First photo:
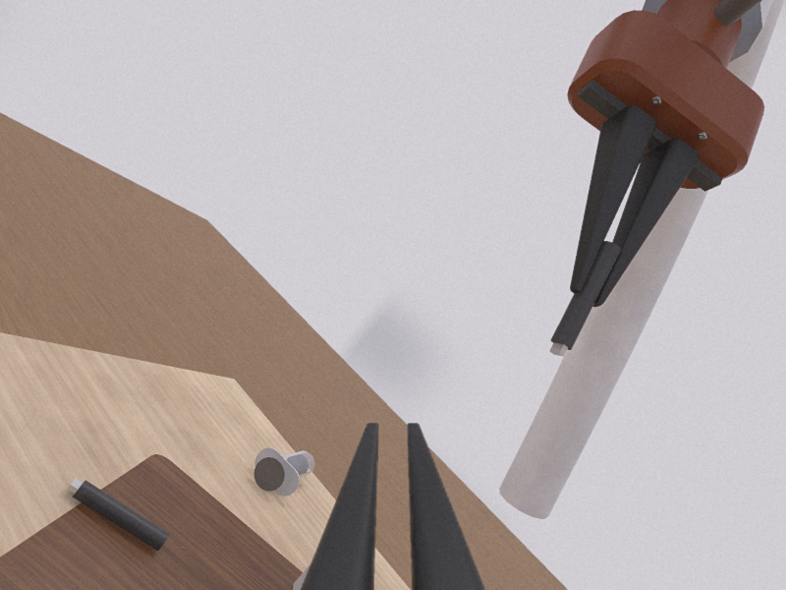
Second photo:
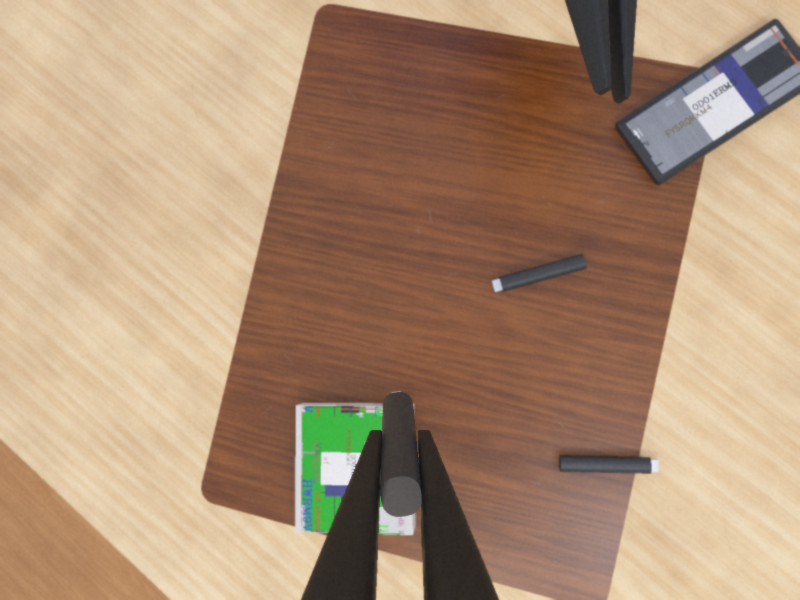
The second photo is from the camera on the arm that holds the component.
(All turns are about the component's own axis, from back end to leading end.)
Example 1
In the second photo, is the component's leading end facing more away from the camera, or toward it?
Away
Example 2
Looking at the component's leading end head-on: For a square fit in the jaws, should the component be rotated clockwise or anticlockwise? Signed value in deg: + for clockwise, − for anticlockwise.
-9
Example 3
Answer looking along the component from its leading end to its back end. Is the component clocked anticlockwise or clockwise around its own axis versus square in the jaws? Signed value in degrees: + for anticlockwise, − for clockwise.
-9
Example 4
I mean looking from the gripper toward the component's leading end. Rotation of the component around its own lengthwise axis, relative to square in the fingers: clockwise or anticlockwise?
Anticlockwise
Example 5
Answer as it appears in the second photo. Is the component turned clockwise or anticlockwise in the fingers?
Anticlockwise
